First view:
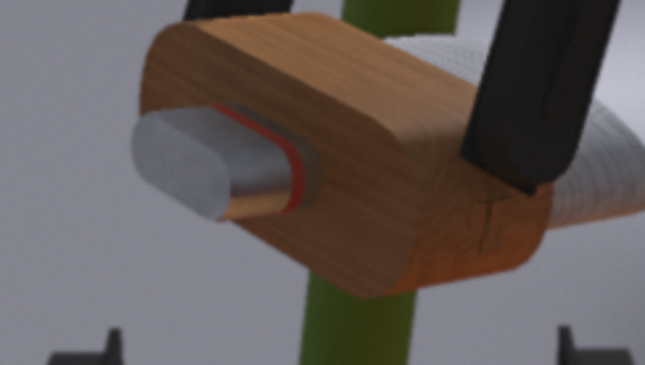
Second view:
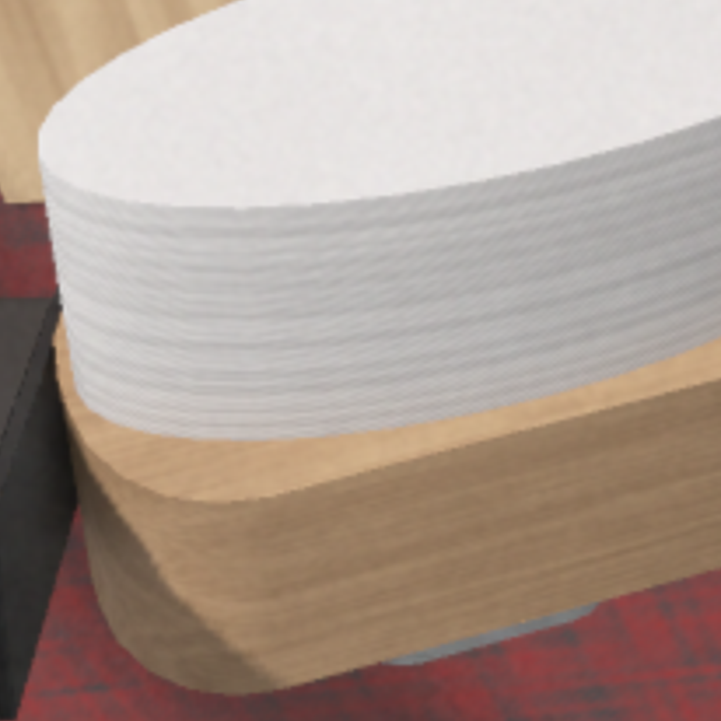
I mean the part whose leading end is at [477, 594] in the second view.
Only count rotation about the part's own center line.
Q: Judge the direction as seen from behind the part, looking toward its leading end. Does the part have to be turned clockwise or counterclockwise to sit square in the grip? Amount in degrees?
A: 19° clockwise

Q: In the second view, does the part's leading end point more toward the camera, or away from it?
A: away
